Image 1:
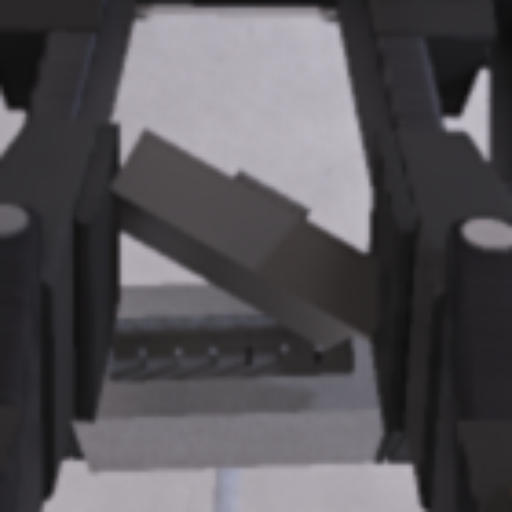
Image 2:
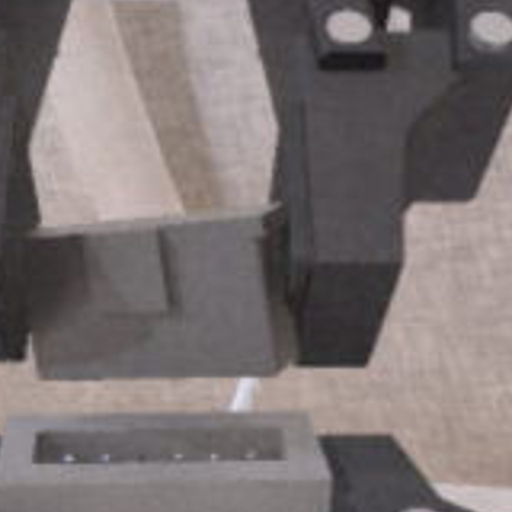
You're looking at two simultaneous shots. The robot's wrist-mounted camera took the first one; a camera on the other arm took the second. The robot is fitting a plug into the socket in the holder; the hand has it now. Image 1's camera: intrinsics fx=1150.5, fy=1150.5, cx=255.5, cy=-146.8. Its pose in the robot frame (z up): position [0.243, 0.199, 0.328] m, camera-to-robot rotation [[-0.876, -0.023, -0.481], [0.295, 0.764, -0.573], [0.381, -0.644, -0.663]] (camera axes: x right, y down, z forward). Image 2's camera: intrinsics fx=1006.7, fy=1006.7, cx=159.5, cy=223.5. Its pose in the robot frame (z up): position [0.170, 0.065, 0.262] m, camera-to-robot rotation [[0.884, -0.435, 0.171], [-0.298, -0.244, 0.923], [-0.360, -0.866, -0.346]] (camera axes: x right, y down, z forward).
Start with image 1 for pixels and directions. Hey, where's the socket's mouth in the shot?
[231, 346]
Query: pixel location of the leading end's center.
[229, 259]
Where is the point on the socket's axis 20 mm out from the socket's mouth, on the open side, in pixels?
[232, 282]
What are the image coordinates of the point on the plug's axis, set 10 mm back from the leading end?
[244, 241]
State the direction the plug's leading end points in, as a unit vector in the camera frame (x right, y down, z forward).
[-0.18, 0.49, 0.85]
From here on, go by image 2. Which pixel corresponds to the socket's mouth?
[160, 445]
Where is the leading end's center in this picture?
[164, 369]
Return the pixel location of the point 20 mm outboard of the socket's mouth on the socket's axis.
[160, 282]
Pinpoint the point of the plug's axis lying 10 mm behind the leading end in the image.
[148, 277]
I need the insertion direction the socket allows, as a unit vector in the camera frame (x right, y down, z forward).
[0.00, 0.95, 0.32]
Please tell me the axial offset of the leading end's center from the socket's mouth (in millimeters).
12.3
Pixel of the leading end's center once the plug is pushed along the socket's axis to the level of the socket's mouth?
[163, 471]
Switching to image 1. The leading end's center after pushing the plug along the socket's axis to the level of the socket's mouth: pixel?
[229, 299]
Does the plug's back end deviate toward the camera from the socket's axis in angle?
yes
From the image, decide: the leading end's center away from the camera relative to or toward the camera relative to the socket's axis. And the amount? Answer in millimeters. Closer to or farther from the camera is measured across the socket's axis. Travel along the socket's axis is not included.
5.4 mm away
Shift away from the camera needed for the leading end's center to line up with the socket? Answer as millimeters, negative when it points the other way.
-5.4
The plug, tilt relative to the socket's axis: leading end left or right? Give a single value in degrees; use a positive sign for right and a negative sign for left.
-9
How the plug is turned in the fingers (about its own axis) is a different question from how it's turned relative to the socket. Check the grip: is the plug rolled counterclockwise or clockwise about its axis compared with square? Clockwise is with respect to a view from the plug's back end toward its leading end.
clockwise
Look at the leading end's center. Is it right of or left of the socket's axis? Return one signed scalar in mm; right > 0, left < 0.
-0.3
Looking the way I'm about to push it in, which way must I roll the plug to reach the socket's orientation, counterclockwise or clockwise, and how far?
Counterclockwise, 28°.
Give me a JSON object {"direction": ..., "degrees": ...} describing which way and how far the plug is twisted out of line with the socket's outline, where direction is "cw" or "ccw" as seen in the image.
{"direction": "cw", "degrees": 28}
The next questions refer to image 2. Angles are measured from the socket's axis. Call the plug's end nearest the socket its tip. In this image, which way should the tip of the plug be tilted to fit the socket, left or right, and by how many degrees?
Left, 10 degrees
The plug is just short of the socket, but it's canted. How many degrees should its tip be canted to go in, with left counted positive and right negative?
+10°
